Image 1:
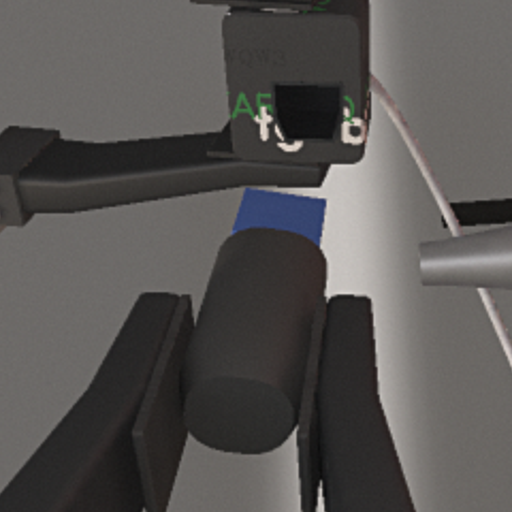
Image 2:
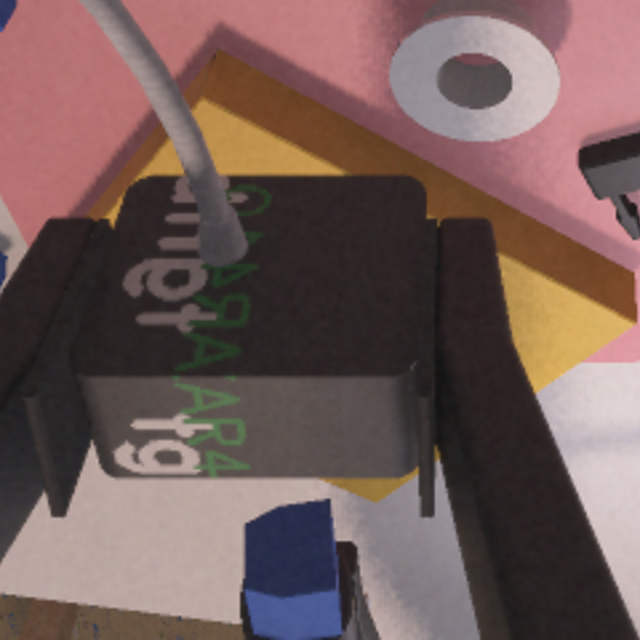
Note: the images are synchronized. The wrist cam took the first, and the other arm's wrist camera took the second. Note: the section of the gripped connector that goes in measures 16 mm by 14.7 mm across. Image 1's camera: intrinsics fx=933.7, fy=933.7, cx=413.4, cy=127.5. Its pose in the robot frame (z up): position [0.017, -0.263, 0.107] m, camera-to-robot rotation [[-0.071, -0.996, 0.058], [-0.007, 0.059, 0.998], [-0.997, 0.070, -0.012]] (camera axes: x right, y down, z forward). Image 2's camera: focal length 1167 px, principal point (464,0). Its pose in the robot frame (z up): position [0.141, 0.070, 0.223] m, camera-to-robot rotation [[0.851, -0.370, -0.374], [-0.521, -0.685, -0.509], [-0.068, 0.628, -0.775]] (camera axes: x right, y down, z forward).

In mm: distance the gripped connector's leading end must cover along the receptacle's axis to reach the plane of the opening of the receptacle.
52.7 mm
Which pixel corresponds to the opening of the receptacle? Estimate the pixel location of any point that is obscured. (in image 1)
(308,112)
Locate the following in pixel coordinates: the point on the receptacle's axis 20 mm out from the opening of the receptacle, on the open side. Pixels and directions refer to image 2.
(254,440)
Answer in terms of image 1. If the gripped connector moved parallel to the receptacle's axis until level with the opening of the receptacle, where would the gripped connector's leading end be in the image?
(317,105)
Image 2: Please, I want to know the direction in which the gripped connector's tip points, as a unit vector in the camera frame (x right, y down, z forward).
[0.00, -0.81, -0.59]
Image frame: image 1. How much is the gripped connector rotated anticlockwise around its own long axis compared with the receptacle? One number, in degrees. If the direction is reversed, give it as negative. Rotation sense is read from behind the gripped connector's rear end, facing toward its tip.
-8.9
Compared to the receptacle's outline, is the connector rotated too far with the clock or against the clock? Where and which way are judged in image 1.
with
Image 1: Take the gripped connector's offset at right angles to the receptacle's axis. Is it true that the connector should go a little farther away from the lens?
Yes
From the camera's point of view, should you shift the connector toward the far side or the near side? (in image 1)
The far side
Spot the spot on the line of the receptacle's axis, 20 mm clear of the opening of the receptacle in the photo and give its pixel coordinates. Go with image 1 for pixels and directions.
(296,151)
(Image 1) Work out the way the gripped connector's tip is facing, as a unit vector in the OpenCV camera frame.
[0.00, -0.47, 0.88]
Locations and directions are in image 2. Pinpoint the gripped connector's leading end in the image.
(288,548)
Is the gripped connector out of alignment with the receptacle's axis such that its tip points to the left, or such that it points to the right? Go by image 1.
left
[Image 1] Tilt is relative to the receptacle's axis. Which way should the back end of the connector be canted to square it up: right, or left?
It should be canted left.
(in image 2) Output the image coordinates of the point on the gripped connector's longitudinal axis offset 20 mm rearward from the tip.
(298,608)
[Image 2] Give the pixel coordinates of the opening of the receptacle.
(239,351)
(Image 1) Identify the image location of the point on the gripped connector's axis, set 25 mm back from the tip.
(264,303)
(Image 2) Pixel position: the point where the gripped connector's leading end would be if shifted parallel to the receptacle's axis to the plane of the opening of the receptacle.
(257,337)
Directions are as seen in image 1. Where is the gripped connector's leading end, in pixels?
(282,223)
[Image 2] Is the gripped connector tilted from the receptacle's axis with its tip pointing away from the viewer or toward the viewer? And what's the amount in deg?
2.1° toward
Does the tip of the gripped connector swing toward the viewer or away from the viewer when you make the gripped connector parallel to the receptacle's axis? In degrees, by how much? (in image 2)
2.1° away
